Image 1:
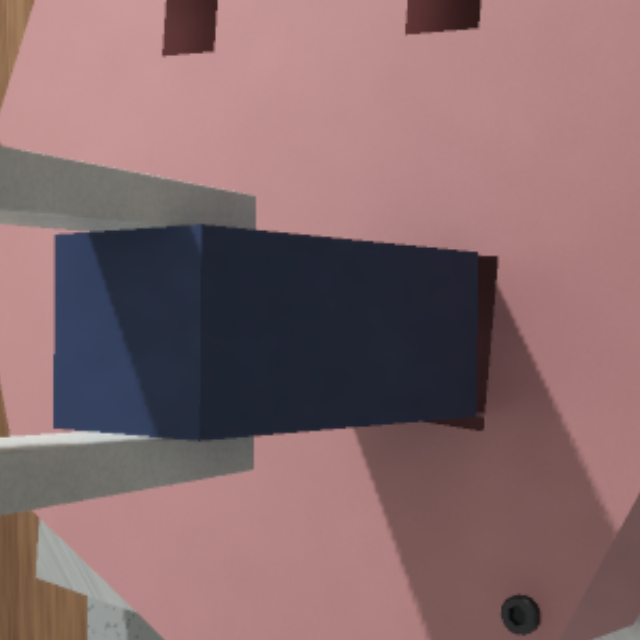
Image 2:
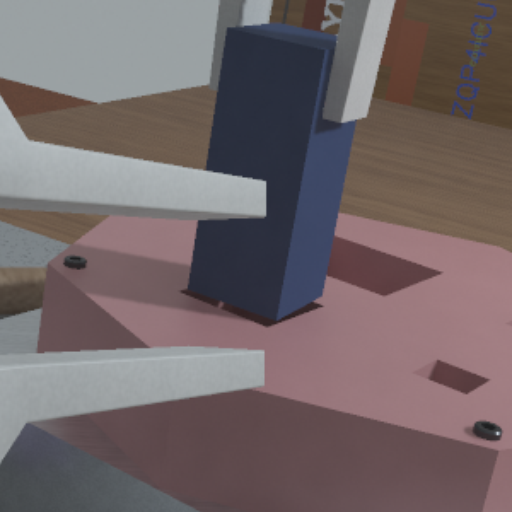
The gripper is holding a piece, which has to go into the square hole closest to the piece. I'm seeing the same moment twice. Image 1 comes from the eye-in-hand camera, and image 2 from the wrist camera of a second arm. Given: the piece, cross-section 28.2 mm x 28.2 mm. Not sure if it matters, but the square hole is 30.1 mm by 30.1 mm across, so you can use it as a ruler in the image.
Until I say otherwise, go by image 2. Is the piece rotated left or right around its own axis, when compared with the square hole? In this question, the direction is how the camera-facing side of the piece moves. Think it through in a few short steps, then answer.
Across its tip, its midline runs from (213, 278) to (300, 308)
Matched to the square hole, that would run from (215, 277) to (298, 309)
So it's rolled about 5° right
Answer: Right
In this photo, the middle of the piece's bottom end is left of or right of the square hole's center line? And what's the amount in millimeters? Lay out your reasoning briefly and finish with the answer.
Tip at (255, 292), square hole at (251, 298)
Gap along the axis ≈ 1.7 mm
Pushed straight in, it lands at (254, 298)
Its miss has a component of 2.8 px right
Scale that way ≈ 3.56 px/mm
Offset = 2.8 / 3.56 = 0.8 mm
Answer: Right, 0.8 mm
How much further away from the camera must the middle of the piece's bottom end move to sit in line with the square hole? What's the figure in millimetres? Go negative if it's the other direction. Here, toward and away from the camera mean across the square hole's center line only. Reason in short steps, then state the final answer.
Image 2: tip at (255, 292), square hole at (251, 298)
Image 1: tip at (406, 333), square hole at (415, 336)
Let g be the gap along the axis, d the offset away from image 2's camera, and s the offset to the right in image 2
s ≈ 0.8 mm
In image 2 it looks 1.9 mm out along the axis: 0.95 g + 0.33 d = 1.9
In image 1 it looks 1.7 mm out along the axis: 0.54 g + 0.76 d + 0.36 s = 1.7
Solving: g = 1.8 mm, d = 0.6 mm
Answer: -0.6
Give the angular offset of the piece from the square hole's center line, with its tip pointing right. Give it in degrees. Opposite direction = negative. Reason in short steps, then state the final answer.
Tip at (255, 292)
50 mm back along its center line: (285, 119)
If it were straight, that would be at (288, 118)
The difference has a component of 2.4 px left
At about 3.75 px/mm, that's 2.4 / 3.75 = 0.6 mm
Its rear end leans asin(0.6 / 50) = 1° that way, so its tip points right
Answer: 1
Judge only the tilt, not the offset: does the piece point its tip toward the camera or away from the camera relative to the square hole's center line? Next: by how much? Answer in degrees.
Away, 1 degree
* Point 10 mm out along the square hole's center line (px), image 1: (383, 336)
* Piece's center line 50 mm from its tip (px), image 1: (226, 332)
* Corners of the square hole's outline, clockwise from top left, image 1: (353, 248), (498, 256), (483, 431), (341, 408)
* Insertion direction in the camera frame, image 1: [0.71, 0.00, 0.71]
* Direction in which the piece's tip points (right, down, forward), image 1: [0.69, 0.00, 0.73]
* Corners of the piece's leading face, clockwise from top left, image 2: (187, 289), (237, 267), (322, 296), (276, 320)
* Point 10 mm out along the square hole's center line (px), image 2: (258, 265)
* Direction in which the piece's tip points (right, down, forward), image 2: [-0.13, 0.93, 0.35]
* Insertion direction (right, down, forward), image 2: [-0.15, 0.93, 0.33]
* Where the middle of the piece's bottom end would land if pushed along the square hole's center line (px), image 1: (411, 333)
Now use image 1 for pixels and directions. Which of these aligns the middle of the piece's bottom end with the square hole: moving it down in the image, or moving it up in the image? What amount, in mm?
Down, 0.4 mm
